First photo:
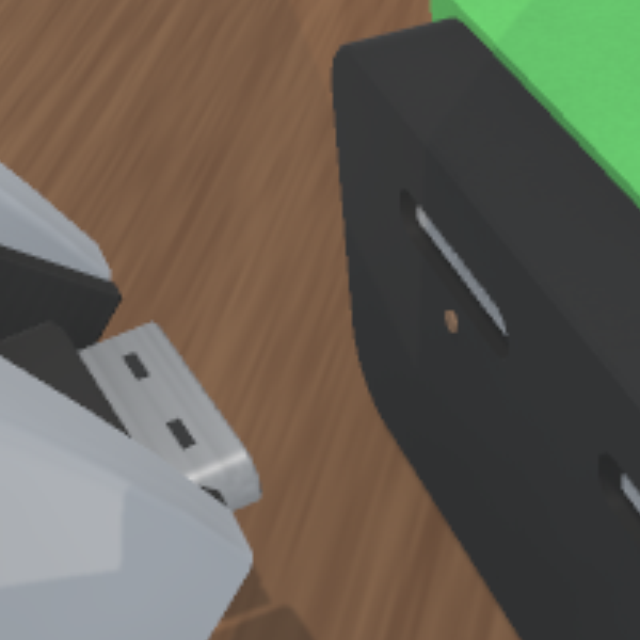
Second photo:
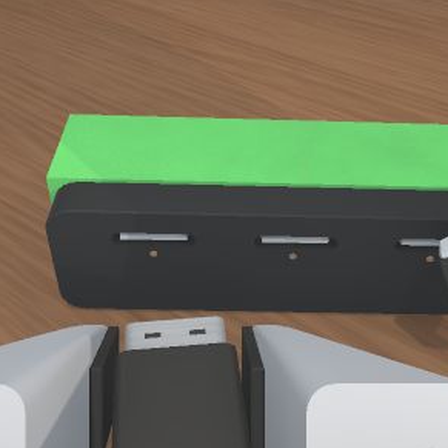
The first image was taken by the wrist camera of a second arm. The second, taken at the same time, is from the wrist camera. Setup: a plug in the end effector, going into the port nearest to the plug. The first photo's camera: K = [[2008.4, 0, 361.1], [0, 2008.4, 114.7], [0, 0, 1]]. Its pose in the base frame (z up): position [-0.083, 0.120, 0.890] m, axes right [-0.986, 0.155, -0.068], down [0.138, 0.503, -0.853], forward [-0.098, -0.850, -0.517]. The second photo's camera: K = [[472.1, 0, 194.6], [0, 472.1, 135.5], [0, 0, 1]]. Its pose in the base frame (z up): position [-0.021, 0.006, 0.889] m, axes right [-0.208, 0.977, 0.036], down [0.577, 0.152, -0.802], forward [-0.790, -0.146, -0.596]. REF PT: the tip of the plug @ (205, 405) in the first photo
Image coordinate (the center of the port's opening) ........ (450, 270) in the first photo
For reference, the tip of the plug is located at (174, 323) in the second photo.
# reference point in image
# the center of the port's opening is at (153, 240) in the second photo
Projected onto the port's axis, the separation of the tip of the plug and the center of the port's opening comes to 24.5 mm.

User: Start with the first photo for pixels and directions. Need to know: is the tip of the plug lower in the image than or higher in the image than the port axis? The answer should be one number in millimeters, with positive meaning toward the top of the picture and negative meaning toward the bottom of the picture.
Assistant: -5.1
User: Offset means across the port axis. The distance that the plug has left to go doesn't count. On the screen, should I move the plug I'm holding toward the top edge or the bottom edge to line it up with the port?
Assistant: top
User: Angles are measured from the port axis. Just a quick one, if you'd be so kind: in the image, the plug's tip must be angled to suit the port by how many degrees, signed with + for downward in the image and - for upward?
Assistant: +6°
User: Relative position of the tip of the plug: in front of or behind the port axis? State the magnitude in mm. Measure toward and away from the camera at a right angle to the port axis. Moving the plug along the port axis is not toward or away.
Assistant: 4.5 mm in front
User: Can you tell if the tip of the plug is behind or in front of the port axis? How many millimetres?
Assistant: 4.5 mm in front
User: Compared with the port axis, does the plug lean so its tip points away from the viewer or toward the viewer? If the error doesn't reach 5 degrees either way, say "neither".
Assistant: neither
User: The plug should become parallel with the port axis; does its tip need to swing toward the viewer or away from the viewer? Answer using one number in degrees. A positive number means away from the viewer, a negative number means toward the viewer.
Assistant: -1
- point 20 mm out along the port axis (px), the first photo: (231, 333)
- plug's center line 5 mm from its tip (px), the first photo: (148, 429)
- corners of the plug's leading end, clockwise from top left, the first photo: (150, 311), (255, 460), (266, 509), (162, 357)
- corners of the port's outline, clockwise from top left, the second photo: (110, 232), (195, 234), (195, 247), (111, 245)
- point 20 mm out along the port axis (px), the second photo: (147, 303)
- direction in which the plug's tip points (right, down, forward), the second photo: [-0.08, -0.65, 0.75]
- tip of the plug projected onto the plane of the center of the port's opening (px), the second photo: (177, 243)
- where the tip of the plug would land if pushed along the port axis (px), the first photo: (482, 323)
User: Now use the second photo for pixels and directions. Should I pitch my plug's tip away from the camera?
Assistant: Yes.
